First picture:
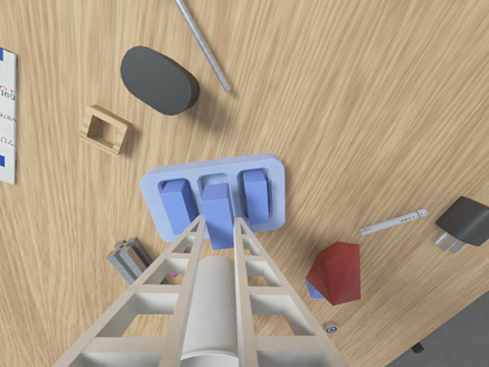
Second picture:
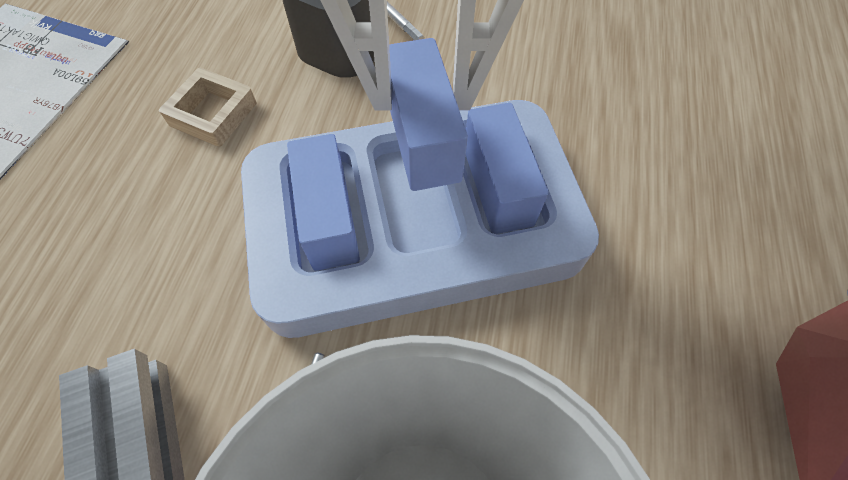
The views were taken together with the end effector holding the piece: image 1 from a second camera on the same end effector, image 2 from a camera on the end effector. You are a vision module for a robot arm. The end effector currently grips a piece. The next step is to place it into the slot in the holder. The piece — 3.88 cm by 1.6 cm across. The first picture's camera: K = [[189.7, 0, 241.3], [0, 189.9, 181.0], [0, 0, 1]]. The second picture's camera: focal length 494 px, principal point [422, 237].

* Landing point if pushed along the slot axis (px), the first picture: [222, 194]
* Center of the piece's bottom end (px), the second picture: [422, 136]
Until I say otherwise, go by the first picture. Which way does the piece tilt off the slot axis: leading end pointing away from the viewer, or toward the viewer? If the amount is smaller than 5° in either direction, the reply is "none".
none
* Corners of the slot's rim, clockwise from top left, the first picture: [198, 177], [228, 174], [235, 221], [209, 224]
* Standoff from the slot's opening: 18.6 mm
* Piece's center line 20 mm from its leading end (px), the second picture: [422, 90]
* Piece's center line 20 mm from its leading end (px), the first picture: [219, 225]
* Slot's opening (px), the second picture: [414, 187]
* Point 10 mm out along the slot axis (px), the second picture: [414, 170]
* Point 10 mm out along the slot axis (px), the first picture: [217, 208]
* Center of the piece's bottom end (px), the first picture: [221, 207]
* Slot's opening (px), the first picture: [218, 201]
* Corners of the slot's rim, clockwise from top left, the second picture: [370, 141], [431, 130], [464, 238], [395, 252]
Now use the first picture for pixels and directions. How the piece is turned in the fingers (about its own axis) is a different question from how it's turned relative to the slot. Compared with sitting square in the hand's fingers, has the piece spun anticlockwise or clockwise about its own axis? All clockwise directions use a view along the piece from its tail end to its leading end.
Anticlockwise
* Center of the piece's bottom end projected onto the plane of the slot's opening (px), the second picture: [422, 171]
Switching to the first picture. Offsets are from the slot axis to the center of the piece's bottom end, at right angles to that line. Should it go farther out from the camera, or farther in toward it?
Farther out from the camera, 6.7 mm.
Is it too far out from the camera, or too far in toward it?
Too far in toward the camera, 6.7 mm.
